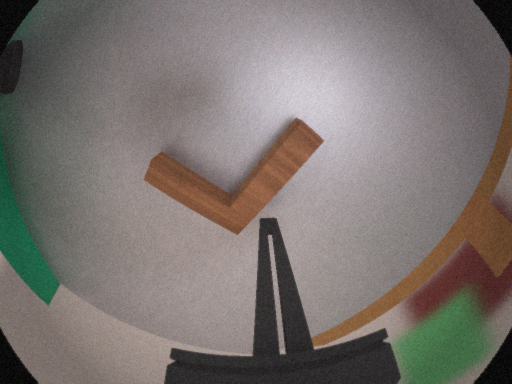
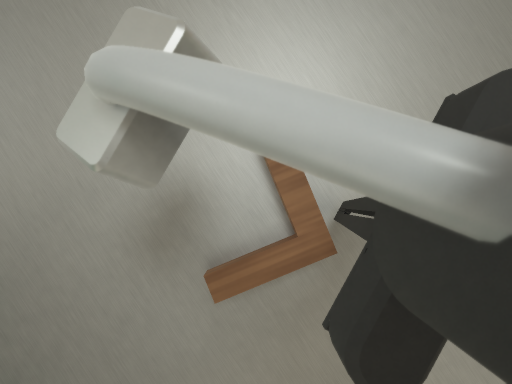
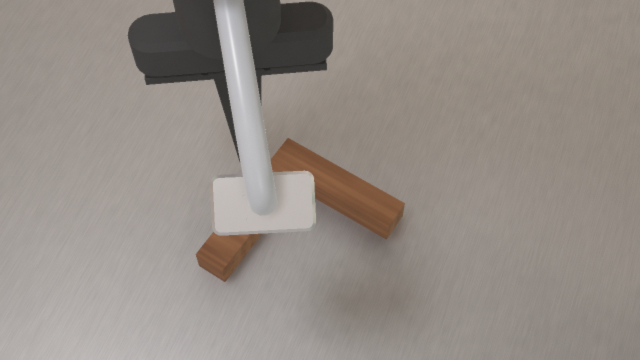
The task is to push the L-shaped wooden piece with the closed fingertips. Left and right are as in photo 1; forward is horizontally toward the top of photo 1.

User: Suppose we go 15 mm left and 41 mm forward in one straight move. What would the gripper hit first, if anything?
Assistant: The L-shaped wooden piece
